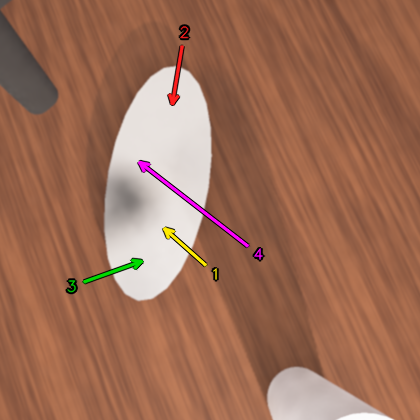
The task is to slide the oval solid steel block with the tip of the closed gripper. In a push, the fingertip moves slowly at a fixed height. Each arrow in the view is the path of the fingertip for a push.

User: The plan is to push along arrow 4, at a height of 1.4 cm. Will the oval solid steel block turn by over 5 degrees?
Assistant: No

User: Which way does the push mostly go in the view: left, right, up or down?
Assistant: left
